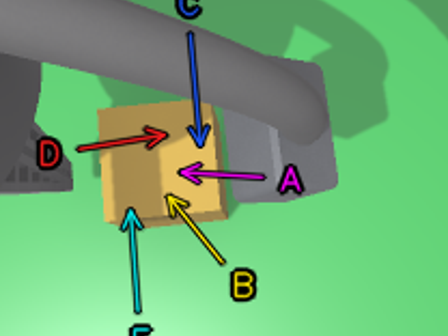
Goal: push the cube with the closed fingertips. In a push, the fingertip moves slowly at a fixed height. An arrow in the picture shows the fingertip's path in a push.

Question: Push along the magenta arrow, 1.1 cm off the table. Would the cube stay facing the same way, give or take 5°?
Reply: Yes
